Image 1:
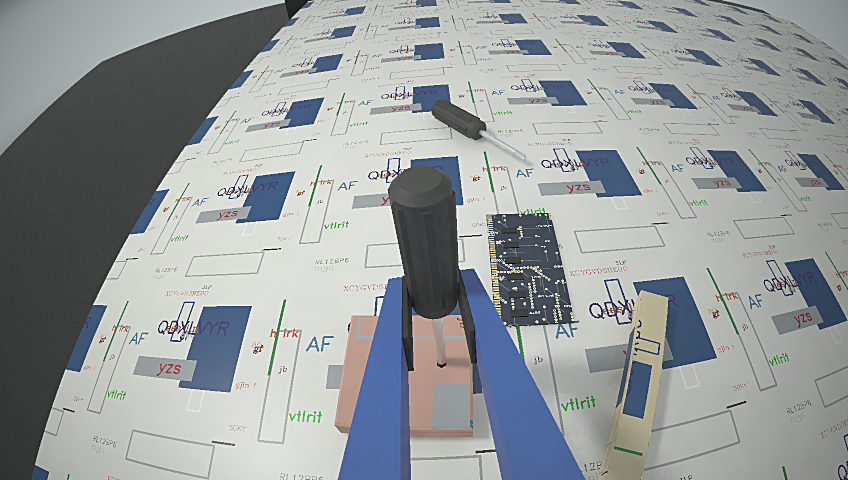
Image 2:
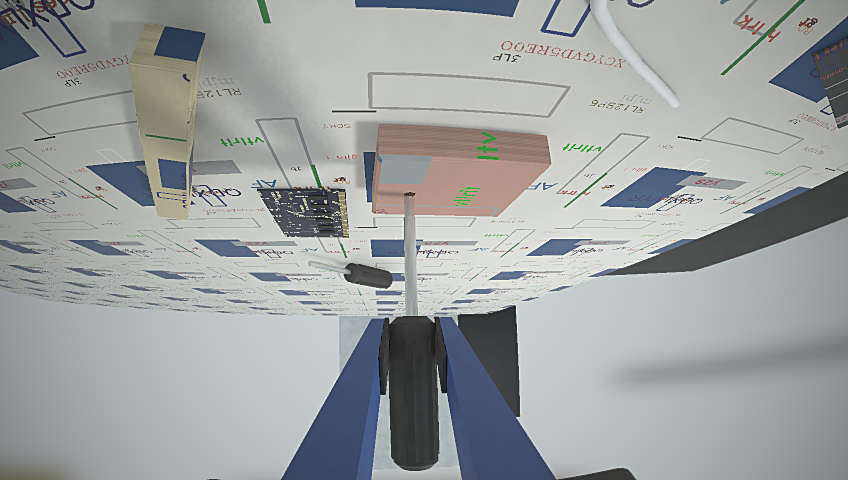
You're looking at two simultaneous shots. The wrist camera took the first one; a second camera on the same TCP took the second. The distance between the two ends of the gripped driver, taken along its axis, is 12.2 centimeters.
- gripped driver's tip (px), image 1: (441,360)
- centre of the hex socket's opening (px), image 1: (441,363)
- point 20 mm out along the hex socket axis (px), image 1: (439,345)
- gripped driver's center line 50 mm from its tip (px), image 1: (435,309)
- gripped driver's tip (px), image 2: (409,197)
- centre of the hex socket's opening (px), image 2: (409,194)
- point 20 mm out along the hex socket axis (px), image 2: (410,236)
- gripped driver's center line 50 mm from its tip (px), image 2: (411,305)
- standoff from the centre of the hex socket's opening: 0.10 cm
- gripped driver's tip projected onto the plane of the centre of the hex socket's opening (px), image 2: (409,195)
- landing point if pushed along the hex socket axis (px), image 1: (441,361)
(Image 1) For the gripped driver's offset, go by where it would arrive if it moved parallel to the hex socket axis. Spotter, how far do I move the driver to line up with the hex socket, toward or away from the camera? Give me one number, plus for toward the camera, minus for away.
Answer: +1.1 mm
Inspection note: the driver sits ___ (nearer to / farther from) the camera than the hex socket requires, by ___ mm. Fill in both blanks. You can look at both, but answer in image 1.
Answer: Farther from, 1.1 mm
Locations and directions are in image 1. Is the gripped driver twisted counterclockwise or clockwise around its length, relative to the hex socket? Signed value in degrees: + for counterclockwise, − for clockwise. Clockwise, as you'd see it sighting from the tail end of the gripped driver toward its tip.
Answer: 7.3
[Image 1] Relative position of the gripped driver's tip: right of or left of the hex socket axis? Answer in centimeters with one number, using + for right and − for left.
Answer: 0.02
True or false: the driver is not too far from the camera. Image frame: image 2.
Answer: False
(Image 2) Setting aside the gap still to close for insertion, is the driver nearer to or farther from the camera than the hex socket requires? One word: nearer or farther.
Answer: farther
